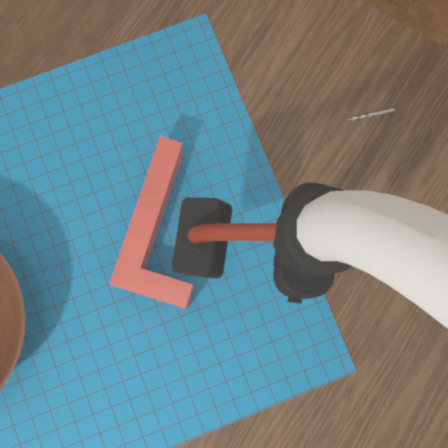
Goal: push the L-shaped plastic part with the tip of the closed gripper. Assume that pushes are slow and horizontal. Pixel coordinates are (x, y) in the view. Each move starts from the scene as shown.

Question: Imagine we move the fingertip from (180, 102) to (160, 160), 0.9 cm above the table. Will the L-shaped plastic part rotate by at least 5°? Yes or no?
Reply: No

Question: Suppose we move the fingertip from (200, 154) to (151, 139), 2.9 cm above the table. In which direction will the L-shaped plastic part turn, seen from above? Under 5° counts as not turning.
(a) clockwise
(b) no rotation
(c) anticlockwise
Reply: c

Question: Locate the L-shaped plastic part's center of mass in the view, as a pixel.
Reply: (152, 233)
